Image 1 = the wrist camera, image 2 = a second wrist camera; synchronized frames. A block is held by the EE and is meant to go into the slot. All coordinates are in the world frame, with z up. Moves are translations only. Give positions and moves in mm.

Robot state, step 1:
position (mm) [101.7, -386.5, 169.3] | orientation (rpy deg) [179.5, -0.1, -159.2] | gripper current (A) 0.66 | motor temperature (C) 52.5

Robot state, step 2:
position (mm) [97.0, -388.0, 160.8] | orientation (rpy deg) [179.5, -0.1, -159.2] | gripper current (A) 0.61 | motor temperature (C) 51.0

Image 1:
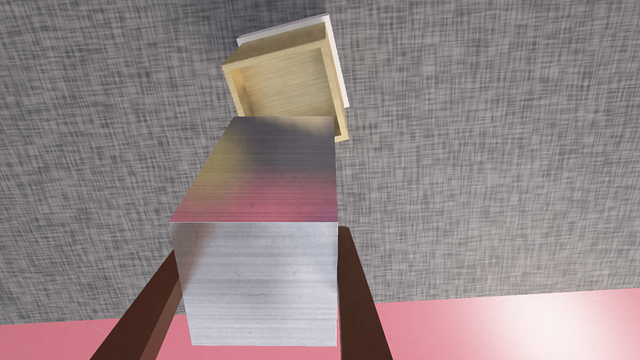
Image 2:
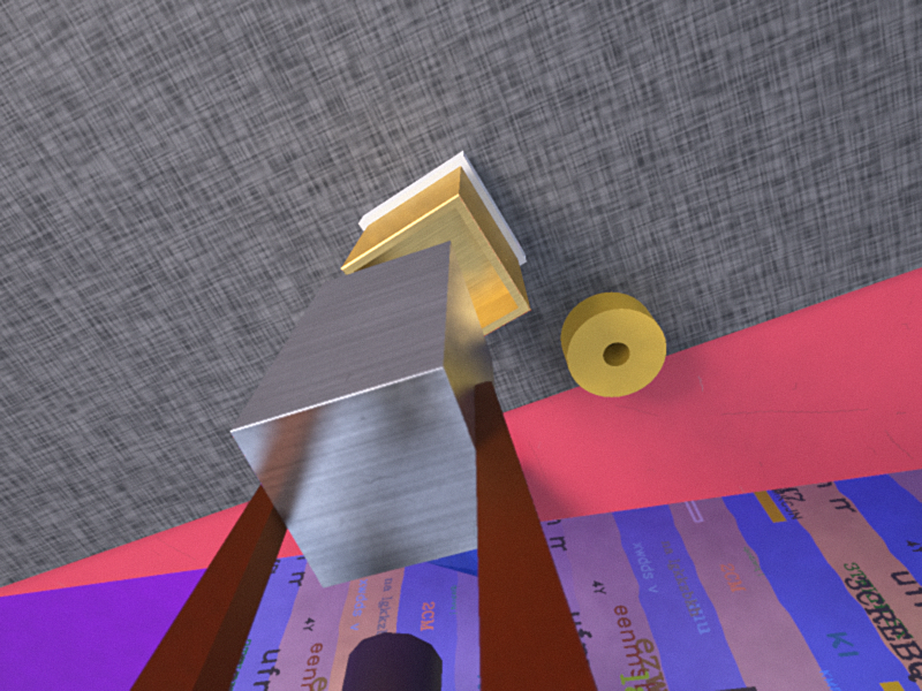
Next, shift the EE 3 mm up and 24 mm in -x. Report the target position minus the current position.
[-24.0, 0.0, 3.0]
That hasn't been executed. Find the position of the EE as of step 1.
[101.7, -386.5, 169.3]
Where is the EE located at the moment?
[97.0, -388.0, 160.8]
